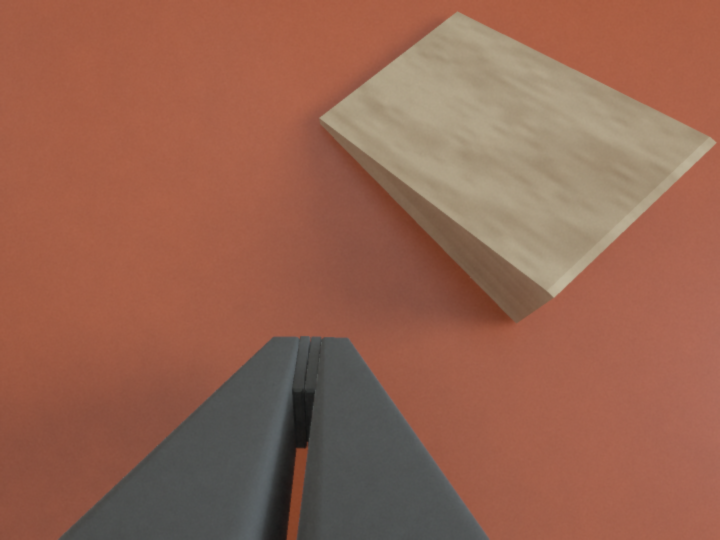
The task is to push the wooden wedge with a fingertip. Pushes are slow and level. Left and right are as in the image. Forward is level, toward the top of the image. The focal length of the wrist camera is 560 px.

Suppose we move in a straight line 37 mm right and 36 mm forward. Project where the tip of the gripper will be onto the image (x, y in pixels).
(469, 211)

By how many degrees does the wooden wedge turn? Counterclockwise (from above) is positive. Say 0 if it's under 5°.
0

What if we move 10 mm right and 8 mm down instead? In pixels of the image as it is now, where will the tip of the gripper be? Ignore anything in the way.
(356, 368)
